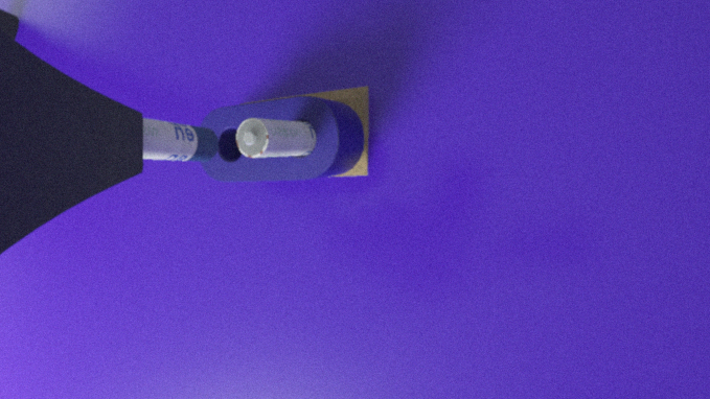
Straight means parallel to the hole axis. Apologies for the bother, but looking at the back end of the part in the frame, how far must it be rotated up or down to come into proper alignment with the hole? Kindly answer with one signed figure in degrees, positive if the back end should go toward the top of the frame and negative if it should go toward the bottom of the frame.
-4°

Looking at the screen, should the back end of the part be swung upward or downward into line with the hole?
downward

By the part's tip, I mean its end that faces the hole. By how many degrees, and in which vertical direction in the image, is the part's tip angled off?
4° down

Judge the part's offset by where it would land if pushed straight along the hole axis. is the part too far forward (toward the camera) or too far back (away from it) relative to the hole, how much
too far forward, 4 mm

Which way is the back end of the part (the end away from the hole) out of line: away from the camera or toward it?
Toward it

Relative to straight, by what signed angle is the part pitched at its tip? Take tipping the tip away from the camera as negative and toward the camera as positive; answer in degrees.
-4°
